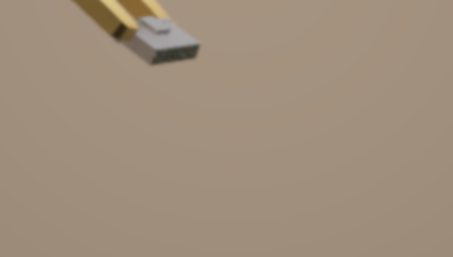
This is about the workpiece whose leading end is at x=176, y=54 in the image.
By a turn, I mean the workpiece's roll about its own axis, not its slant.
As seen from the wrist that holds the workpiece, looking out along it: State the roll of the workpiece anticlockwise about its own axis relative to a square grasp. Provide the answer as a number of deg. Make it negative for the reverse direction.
-16.5

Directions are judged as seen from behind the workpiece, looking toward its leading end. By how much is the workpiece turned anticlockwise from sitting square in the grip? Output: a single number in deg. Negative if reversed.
-16.5
